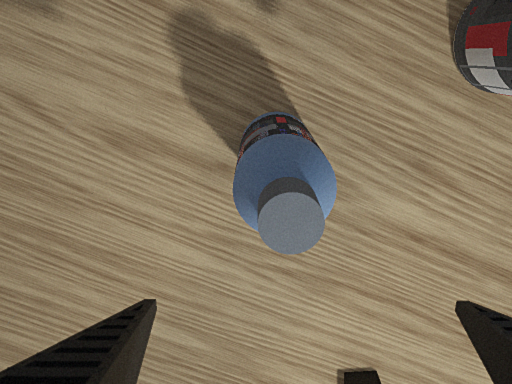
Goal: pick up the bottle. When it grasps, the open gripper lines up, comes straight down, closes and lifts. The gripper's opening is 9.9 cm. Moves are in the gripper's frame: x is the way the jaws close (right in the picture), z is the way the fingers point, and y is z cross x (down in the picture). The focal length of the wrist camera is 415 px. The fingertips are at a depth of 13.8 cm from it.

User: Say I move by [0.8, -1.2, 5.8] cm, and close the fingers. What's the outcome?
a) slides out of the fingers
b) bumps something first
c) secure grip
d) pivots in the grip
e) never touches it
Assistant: c

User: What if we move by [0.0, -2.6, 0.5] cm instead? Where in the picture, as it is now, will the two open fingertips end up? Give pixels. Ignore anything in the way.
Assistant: [153, 226] and [461, 228]

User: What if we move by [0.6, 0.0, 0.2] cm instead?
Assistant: [175, 301] and [470, 302]
